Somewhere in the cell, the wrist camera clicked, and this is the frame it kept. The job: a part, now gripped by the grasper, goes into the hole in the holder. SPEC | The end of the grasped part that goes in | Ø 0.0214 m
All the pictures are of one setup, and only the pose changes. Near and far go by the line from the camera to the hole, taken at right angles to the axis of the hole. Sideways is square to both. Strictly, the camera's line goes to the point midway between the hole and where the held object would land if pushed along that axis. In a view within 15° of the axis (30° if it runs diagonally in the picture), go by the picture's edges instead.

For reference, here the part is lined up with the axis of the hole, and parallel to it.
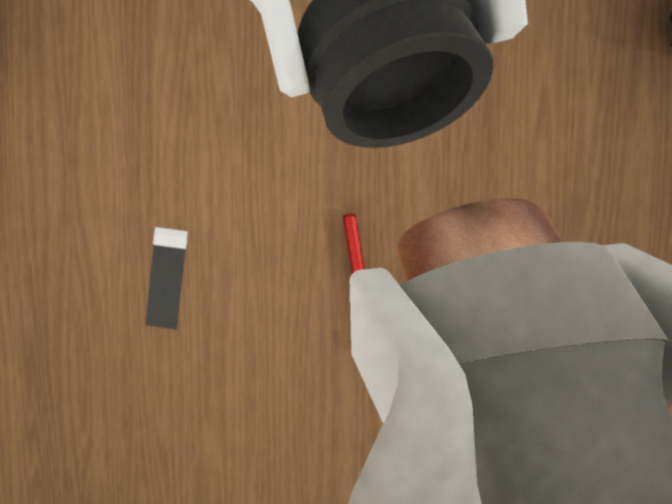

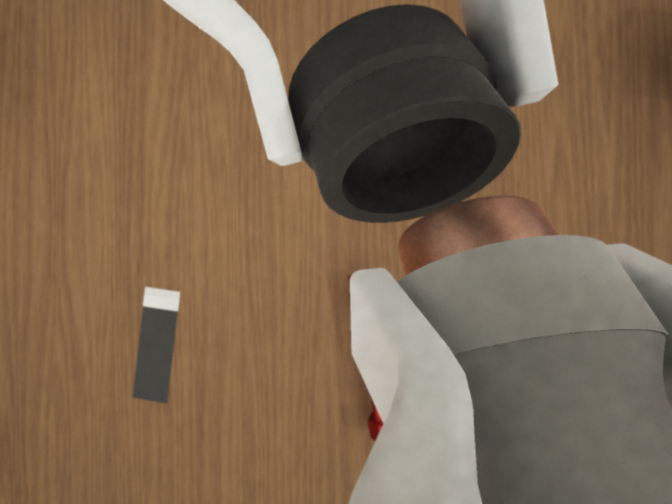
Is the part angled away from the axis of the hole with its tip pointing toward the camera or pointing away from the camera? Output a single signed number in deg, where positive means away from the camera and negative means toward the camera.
-1.6
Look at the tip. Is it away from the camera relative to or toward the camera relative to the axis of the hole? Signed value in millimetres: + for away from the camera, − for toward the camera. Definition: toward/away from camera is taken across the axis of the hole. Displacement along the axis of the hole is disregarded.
+6.7
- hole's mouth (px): x=416, y=172

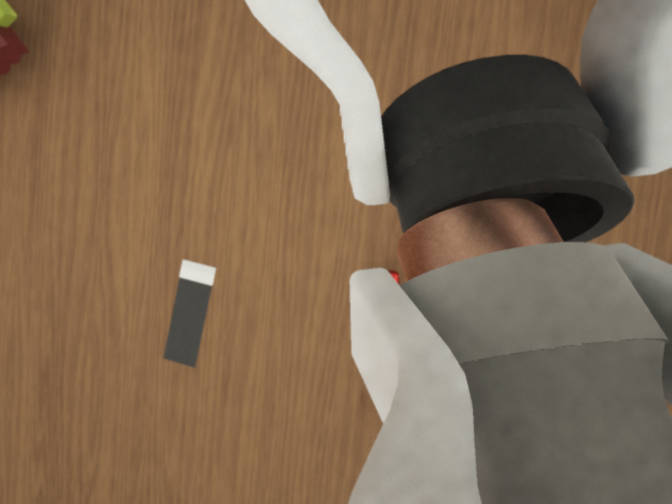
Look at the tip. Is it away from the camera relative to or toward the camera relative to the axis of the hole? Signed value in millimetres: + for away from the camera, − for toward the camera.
-6.5
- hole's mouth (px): x=508, y=230

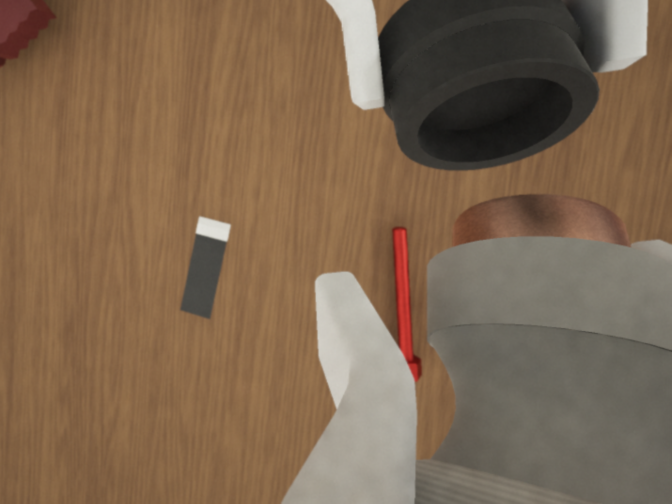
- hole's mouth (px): x=489, y=125

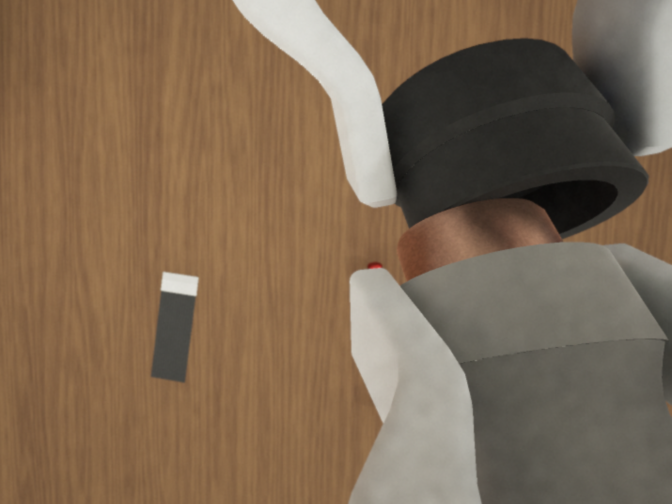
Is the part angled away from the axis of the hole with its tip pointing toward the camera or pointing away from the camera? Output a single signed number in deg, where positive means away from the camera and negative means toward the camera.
0.0
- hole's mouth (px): x=521, y=222
